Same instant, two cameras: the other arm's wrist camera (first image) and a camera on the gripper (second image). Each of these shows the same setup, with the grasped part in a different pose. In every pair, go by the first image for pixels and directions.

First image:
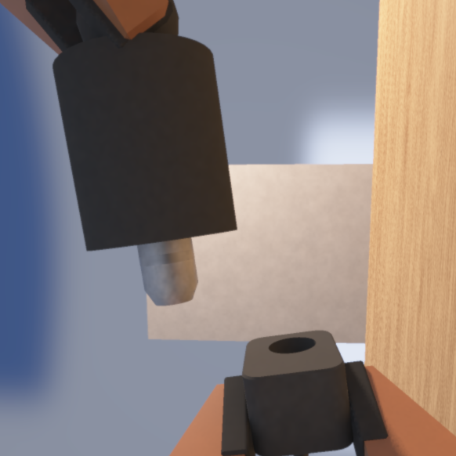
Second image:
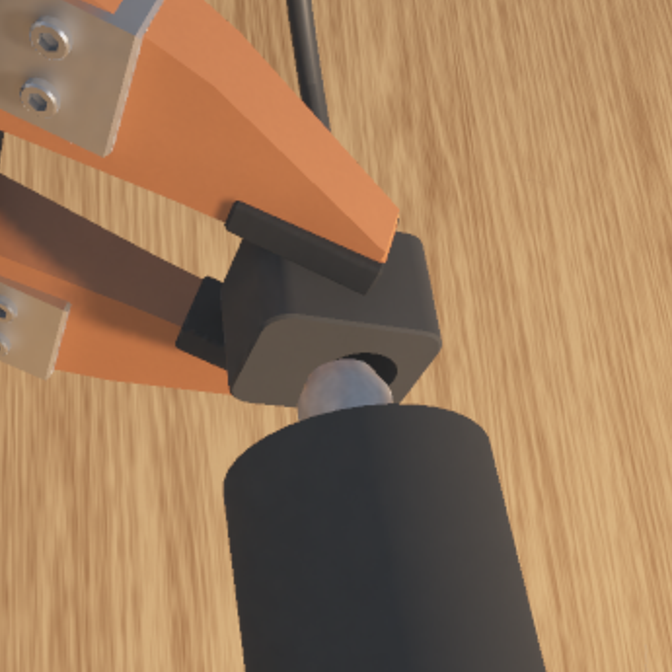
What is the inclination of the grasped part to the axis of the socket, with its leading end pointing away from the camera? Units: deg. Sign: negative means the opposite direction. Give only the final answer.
-2

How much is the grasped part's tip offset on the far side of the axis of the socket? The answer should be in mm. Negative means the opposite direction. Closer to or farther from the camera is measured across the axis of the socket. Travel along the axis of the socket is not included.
-10.3

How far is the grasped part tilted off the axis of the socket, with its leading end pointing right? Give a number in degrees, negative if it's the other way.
-1
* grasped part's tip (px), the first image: (174, 301)
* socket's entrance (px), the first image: (292, 345)
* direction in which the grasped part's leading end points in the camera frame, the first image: [0.14, 0.98, 0.13]

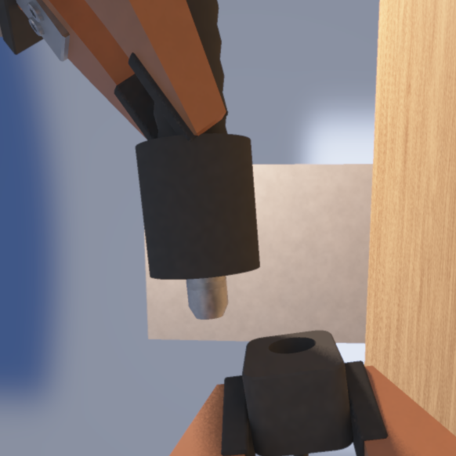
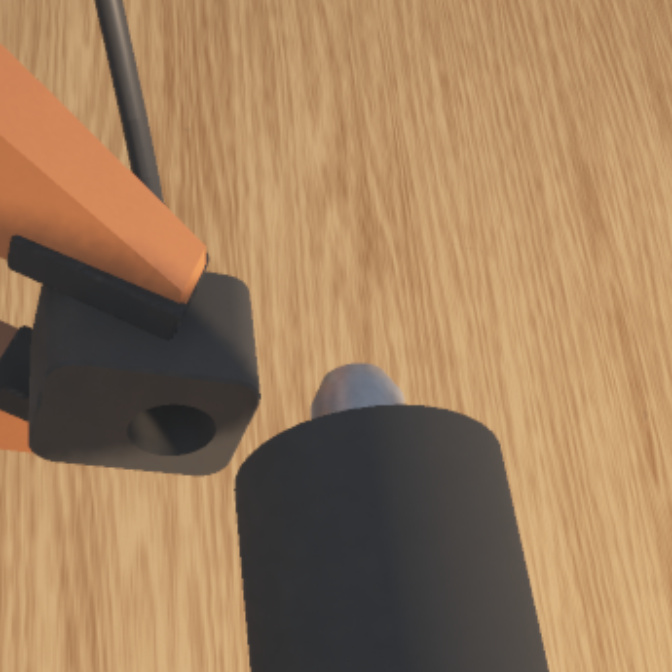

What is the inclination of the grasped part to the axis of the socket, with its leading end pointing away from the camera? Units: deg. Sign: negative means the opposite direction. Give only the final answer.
-1

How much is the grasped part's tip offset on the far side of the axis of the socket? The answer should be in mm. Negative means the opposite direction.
16.2

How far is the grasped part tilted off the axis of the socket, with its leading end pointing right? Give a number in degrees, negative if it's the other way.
-4
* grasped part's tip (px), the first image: (209, 316)
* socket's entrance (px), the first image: (292, 345)
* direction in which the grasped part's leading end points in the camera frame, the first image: [0.08, 0.99, 0.15]

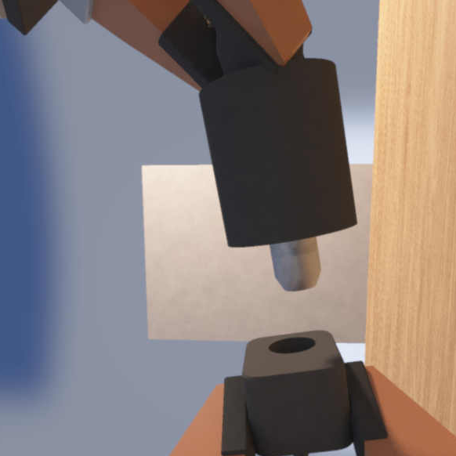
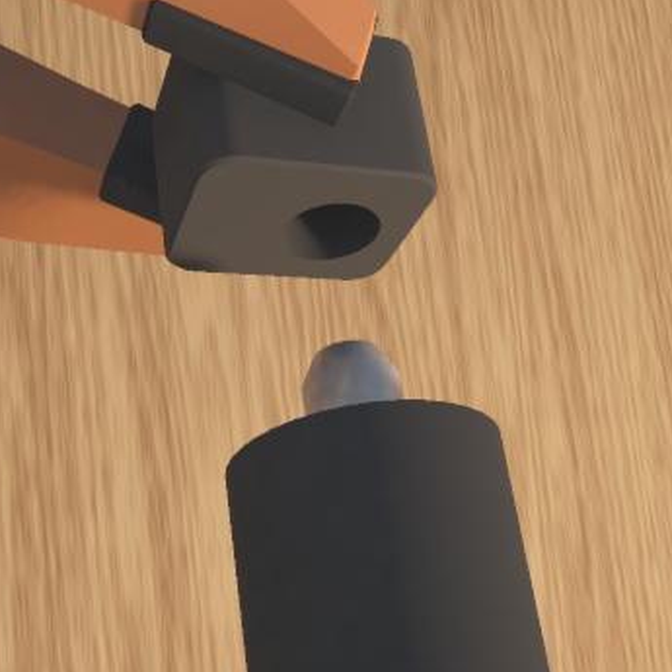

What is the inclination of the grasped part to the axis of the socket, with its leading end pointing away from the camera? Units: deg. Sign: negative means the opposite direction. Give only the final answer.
1

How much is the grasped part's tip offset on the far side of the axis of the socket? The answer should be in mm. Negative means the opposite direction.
1.3

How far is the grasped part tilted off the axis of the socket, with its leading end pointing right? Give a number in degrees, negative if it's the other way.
2
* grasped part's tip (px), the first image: (300, 287)
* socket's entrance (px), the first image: (292, 345)
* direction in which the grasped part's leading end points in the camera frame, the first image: [0.18, 0.97, 0.18]

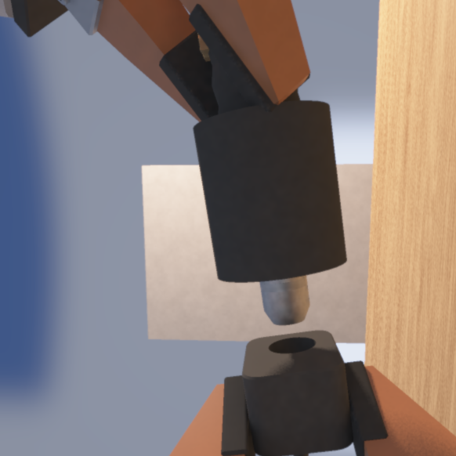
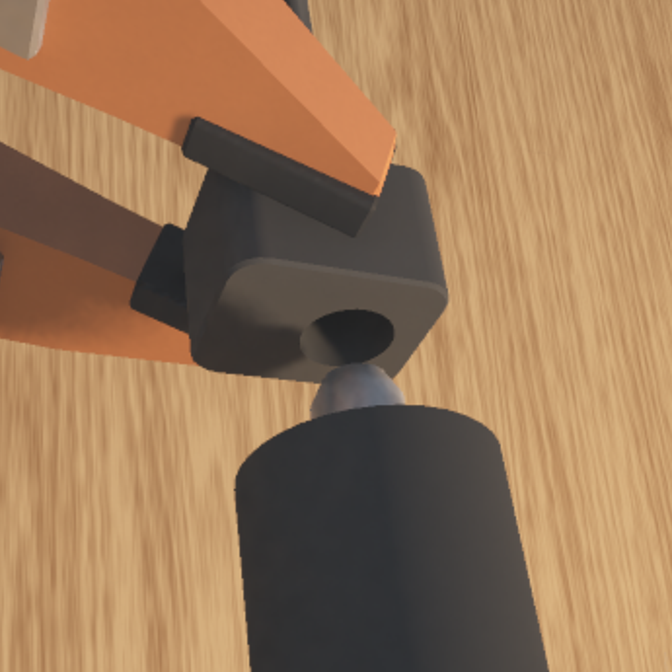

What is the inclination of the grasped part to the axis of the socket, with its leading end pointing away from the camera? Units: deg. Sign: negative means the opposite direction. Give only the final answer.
0

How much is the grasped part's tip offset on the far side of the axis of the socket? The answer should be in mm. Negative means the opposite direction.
0.0

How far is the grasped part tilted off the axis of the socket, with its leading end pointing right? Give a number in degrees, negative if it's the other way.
0
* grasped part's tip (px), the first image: (288, 320)
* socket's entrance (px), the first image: (292, 345)
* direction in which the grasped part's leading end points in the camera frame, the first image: [0.15, 0.97, 0.17]

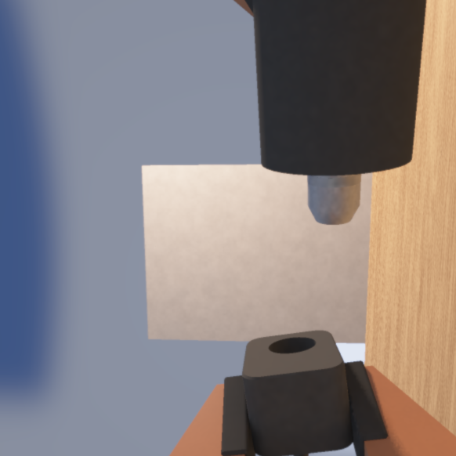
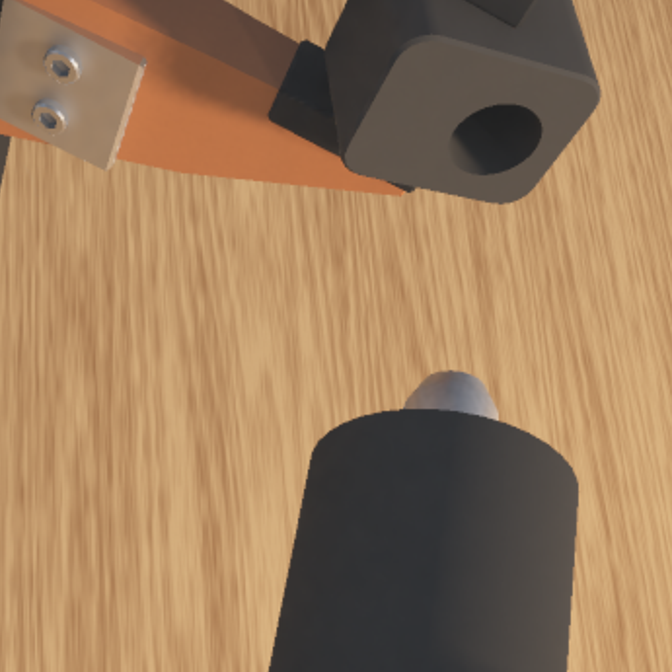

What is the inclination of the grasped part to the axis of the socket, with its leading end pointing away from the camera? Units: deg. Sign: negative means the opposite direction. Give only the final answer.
15

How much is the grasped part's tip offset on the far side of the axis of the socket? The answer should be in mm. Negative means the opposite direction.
-3.1

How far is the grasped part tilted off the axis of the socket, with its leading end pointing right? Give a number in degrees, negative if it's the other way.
-6
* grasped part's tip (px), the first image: (333, 219)
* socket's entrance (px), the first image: (292, 345)
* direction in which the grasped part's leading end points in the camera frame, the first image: [0.07, 0.90, 0.43]
